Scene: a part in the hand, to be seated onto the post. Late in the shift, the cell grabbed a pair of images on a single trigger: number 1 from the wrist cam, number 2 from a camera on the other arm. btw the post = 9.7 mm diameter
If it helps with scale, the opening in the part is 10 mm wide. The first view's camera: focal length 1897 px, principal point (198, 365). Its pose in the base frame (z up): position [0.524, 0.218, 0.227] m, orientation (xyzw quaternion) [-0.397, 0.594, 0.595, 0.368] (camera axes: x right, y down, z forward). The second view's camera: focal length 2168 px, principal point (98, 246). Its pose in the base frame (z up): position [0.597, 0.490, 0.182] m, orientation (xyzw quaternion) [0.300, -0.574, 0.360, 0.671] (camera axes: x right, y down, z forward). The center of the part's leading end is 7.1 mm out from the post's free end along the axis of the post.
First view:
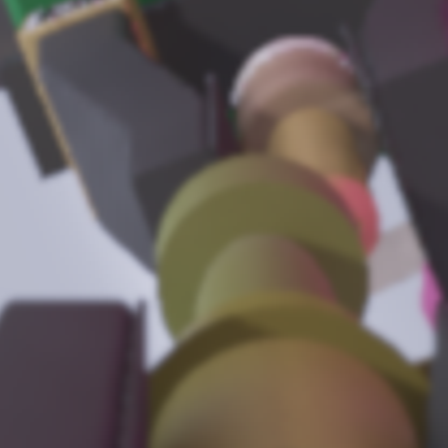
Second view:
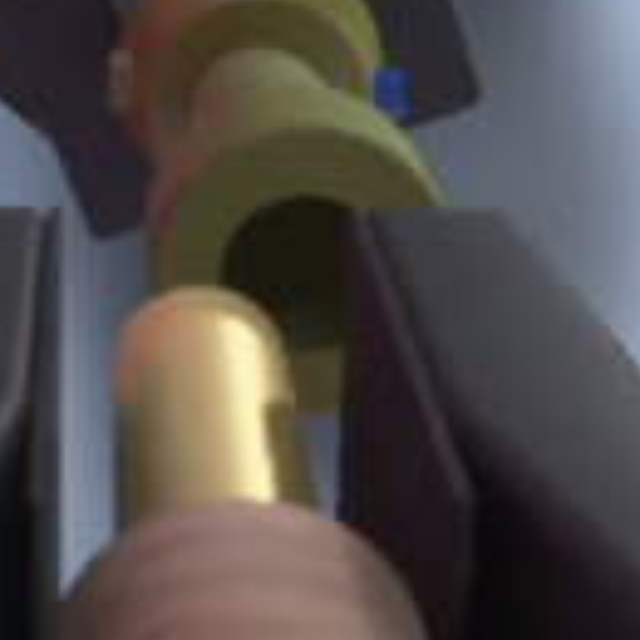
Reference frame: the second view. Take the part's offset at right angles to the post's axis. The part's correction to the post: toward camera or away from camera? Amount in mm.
Away from camera, 1.0 mm.

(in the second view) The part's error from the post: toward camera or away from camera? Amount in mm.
Toward camera, 1.0 mm.

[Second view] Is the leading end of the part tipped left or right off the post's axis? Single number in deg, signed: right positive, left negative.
0

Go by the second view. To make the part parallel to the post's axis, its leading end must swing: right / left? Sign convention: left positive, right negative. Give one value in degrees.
0
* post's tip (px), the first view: (331, 232)
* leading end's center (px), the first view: (259, 254)
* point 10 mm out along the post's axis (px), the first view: (339, 262)
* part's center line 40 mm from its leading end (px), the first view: (276, 412)
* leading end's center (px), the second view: (303, 275)
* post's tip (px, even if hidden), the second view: (197, 356)
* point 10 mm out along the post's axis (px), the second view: (190, 296)
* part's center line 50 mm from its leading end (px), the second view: (248, 72)
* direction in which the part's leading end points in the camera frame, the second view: [0.00, 0.32, -0.95]
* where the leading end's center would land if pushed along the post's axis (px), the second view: (314, 317)
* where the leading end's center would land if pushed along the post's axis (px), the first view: (257, 233)

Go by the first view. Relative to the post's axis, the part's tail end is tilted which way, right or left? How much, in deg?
0 deg

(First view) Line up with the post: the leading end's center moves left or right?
right
